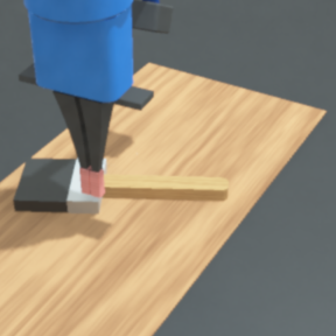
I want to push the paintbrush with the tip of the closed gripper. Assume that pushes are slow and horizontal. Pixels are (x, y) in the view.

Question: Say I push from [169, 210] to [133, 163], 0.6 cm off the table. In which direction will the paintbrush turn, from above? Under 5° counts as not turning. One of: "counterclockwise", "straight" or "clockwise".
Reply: counterclockwise
